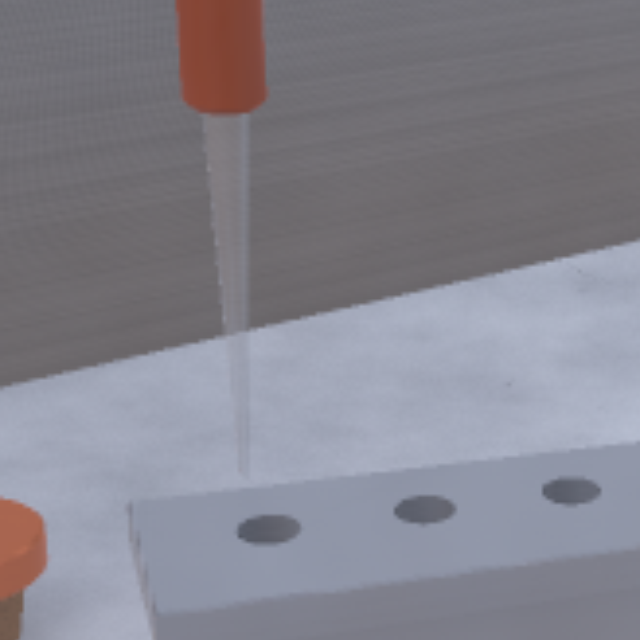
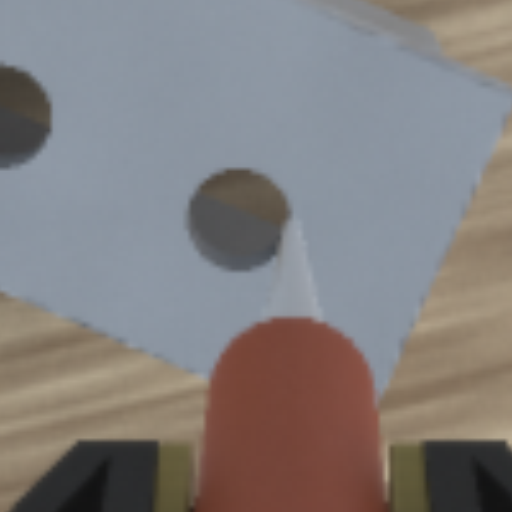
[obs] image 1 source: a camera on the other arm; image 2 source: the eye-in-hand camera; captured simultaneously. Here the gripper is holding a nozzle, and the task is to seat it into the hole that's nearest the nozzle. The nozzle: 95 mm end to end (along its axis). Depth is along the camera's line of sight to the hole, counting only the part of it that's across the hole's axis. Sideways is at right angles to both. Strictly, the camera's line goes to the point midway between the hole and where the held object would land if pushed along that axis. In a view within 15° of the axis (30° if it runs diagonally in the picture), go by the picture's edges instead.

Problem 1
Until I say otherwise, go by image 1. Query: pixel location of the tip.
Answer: [243, 477]
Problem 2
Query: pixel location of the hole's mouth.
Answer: [269, 529]
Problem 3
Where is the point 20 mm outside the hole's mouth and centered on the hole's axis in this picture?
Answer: [263, 388]
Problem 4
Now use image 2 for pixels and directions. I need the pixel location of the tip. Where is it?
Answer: [291, 224]
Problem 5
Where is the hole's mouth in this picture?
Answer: [239, 220]
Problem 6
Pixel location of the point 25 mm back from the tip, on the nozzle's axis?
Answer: [291, 301]
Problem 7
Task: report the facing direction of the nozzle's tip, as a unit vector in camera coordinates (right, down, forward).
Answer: [0.00, -0.17, 0.99]
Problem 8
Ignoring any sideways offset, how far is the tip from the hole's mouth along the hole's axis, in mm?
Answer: 9.4 mm
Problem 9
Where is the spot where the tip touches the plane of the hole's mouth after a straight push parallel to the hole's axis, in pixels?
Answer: [291, 202]
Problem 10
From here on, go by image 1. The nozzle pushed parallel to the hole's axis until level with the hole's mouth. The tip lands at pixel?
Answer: [246, 543]
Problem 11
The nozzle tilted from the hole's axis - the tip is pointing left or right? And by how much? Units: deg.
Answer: 0°
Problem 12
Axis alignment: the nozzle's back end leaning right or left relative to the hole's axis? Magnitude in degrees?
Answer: 0°
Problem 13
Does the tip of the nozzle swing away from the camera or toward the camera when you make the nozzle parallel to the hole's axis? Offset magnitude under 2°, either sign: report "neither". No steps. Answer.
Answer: neither
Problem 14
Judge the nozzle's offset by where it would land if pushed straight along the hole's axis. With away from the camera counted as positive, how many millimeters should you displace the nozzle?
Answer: 3.2 mm
